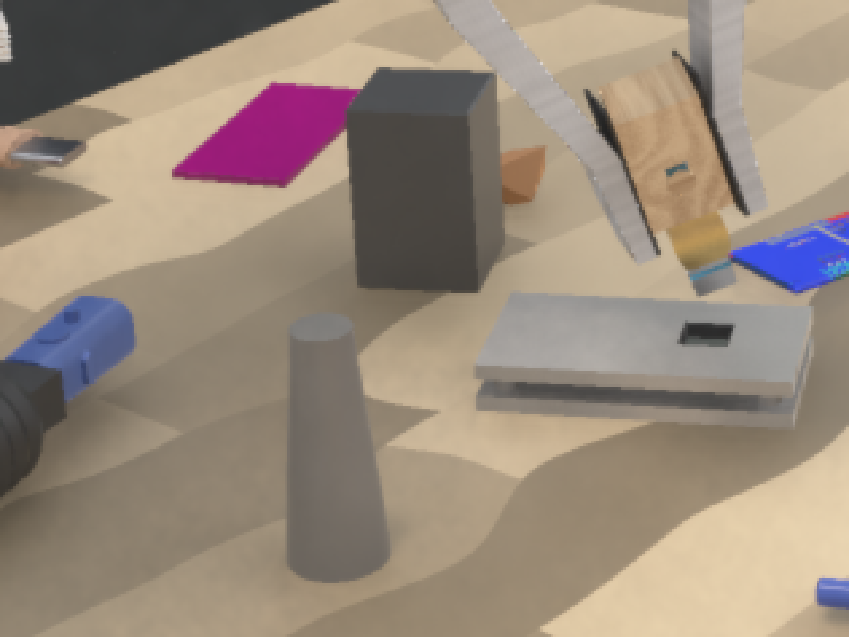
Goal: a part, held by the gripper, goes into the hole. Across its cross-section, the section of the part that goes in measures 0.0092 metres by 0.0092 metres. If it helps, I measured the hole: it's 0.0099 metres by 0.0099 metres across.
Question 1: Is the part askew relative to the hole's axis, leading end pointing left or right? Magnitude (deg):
15.2° right
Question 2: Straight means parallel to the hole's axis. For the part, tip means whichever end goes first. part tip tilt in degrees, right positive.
15.2
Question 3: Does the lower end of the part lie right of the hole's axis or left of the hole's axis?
right
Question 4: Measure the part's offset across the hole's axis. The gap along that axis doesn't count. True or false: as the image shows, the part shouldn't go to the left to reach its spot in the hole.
False
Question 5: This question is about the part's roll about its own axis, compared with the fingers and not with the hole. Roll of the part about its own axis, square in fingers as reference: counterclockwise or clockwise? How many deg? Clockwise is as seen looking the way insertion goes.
Hard to tell from this view: probably between 18.0° clockwise and 12.0° counterclockwise. I'd look again from closer, or from another side.
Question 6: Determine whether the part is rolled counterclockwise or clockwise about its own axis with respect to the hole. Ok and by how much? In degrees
Hard to tell from this view: probably between 3.0° clockwise and 27.0° counterclockwise. A closer look or another angle would help.
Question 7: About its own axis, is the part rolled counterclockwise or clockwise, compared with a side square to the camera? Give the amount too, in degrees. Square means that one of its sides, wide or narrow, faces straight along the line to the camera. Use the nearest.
Hard to tell from this view: probably between 12.0° clockwise and 18.0° counterclockwise. A closer look or another angle would help.
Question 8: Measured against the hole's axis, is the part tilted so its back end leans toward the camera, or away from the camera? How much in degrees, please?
8.7° toward
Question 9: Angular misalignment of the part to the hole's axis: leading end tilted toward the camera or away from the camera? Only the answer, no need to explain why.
away
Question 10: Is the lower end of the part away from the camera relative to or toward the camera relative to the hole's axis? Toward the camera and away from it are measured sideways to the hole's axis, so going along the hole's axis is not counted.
away
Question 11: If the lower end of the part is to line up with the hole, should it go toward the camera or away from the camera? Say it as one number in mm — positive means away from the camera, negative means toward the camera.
-10.1
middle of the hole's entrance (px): (706, 334)
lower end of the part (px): (713, 280)
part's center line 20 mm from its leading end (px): (686, 204)
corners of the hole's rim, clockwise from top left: (687, 322), (732, 325), (725, 345), (679, 343)
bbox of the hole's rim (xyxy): [679, 322, 732, 345]
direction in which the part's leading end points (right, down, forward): [0.29, 0.84, 0.45]
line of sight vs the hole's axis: 63.7°
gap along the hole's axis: 7.9 mm
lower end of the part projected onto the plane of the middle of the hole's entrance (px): (713, 313)
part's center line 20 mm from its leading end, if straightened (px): (711, 194)
